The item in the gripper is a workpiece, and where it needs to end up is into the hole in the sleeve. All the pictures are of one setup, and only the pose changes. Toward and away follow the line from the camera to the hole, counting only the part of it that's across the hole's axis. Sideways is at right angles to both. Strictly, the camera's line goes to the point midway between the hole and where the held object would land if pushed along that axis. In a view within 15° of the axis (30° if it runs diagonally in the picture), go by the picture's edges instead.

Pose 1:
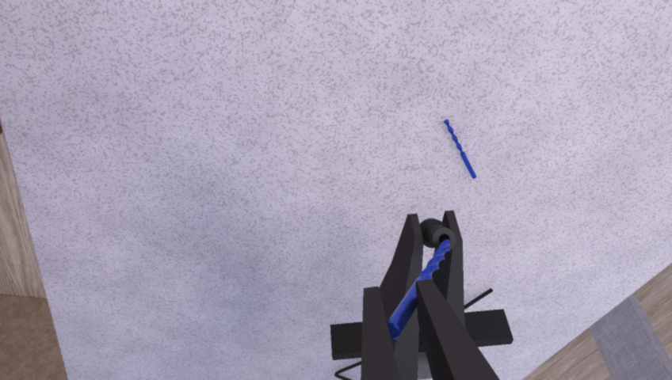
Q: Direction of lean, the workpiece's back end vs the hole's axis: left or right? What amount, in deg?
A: 22° left

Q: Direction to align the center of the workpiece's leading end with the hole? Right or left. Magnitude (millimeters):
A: 0 mm

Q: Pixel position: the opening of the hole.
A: (444, 239)

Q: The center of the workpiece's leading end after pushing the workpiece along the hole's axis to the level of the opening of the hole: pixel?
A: (444, 242)

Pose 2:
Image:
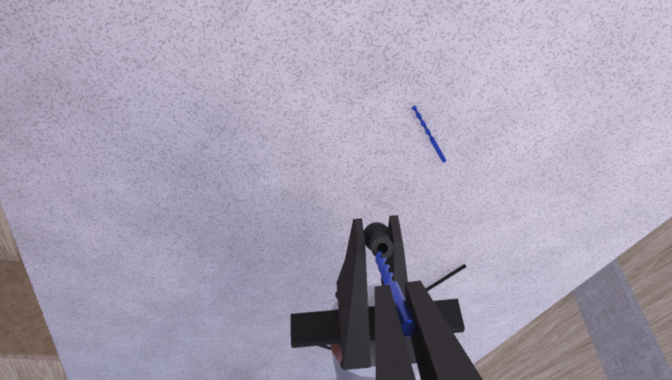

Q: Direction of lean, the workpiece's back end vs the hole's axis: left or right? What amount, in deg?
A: 0°

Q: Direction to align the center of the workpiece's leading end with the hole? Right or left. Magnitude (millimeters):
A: 2 mm right

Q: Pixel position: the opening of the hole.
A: (382, 248)

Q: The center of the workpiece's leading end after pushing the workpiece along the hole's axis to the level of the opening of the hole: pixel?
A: (377, 252)

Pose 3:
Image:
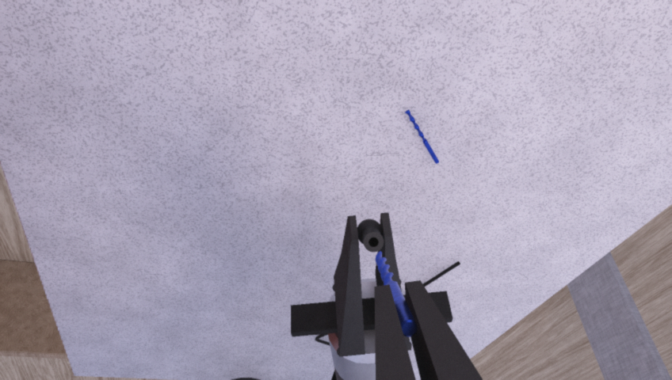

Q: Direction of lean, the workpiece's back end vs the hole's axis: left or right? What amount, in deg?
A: 0°

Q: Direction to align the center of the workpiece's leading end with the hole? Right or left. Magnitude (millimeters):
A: 0 mm

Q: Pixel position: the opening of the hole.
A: (373, 242)

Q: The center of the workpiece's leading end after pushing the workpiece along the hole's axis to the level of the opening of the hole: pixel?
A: (373, 242)

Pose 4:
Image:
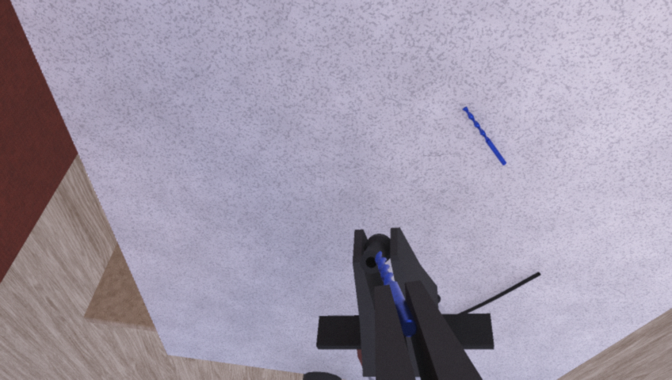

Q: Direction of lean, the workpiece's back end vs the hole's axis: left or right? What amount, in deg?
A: 11° right

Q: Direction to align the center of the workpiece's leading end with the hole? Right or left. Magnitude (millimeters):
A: 1 mm left

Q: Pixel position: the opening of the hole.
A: (371, 262)

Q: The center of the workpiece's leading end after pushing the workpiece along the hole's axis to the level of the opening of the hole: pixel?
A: (380, 254)

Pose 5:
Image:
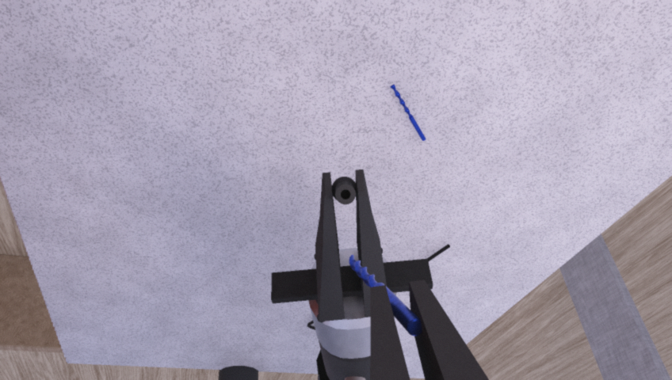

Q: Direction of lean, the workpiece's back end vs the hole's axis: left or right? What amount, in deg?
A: 10° right

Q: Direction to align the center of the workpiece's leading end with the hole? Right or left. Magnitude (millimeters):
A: 1 mm left

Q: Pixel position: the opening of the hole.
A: (345, 194)

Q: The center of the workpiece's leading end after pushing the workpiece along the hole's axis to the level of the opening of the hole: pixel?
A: (349, 243)
